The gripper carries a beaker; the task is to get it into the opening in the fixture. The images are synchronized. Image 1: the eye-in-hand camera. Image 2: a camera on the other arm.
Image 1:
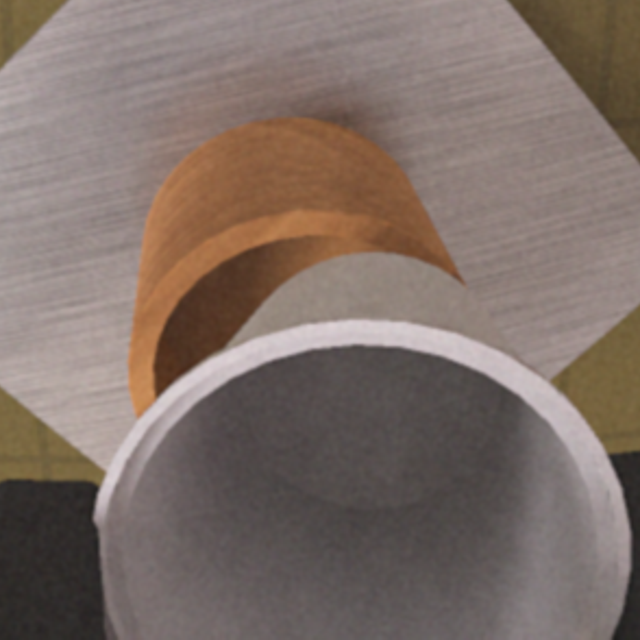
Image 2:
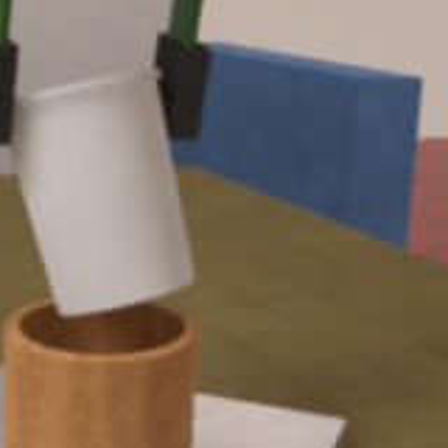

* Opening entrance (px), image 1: (308, 376)
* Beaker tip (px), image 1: (371, 387)
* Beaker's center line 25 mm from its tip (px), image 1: (367, 449)
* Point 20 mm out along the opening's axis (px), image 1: (323, 457)
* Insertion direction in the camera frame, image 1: [0.00, -0.30, 0.95]
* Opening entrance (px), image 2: (102, 324)
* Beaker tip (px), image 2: (127, 294)
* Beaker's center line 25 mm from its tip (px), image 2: (105, 207)
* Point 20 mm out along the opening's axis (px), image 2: (105, 254)
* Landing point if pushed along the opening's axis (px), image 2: (126, 318)
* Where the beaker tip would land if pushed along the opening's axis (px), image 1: (363, 361)
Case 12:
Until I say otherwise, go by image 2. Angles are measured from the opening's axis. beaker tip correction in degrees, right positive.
-16
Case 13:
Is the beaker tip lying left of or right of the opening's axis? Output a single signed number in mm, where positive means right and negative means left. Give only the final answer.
6.4
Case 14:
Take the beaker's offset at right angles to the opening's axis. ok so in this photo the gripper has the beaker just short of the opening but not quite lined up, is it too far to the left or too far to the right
too far to the right
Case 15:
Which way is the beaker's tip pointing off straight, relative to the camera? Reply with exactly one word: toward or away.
toward
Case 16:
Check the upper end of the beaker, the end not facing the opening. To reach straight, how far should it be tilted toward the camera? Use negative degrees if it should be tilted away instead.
10°
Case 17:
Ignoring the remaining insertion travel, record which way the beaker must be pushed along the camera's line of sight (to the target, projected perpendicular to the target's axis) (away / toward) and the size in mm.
Toward, 5.4 mm
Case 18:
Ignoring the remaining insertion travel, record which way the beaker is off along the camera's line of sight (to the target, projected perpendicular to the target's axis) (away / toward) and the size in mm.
Away, 5.4 mm
